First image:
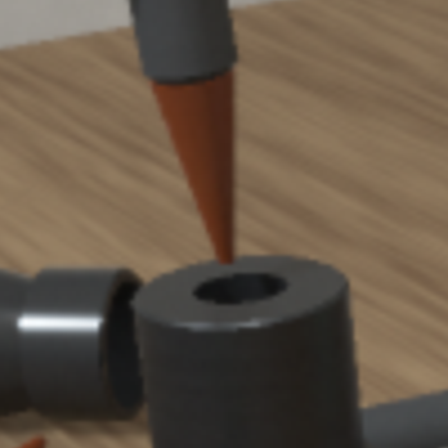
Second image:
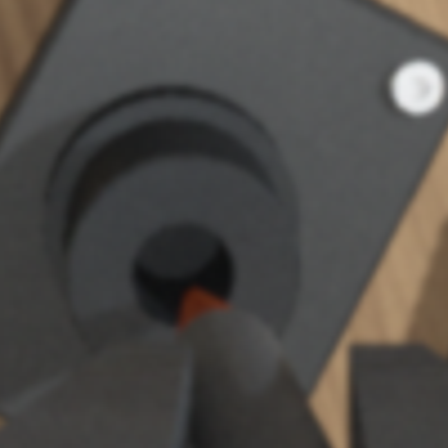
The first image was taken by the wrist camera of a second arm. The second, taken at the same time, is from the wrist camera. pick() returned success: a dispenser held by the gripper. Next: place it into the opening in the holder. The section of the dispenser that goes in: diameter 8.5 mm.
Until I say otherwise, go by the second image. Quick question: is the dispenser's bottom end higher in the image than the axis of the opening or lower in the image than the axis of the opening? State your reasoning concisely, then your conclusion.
Tip at (194, 299), opening at (183, 275)
Gap along the axis ≈ 2.3 mm
Pushed straight in, it lands at (193, 292)
Its miss has a component of 17.6 px down in the image
Scale that way ≈ 11.13 px/mm
Offset = 17.6 / 11.13 = 1.6 mm
Answer: Lower
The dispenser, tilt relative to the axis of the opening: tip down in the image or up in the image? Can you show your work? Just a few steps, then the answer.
Tip at (194, 299)
30 mm back along its center line: (241, 404)
If it were straight, that would be at (216, 395)
The difference has a component of 10.3 px down in the image
At about 13.07 px/mm, that's 10.3 / 13.07 = 0.8 mm
Its back end leans asin(0.8 / 30) = 2° that way, so its tip points up in the image
Answer: Up
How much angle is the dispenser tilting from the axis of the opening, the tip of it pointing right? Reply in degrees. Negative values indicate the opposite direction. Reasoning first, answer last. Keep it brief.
Tip at (194, 299)
30 mm back along its center line: (241, 404)
If it were straight, that would be at (216, 395)
The difference has a component of 25.6 px right
At about 12.87 px/mm, that's 25.6 / 12.87 = 2.0 mm
Its back end leans asin(2.0 / 30) = 4° that way, so its tip points left
Answer: -4
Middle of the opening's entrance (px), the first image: (240, 288)
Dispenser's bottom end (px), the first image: (227, 262)
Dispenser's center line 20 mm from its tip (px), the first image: (190, 65)
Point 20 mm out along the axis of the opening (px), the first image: (218, 91)
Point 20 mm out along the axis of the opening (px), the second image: (195, 333)
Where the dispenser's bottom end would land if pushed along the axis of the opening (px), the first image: (229, 284)
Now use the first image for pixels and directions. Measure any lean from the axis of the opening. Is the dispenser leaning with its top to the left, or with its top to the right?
Top to the left
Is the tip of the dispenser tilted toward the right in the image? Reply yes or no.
yes
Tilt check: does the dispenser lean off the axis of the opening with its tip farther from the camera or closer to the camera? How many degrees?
Closer, 1°
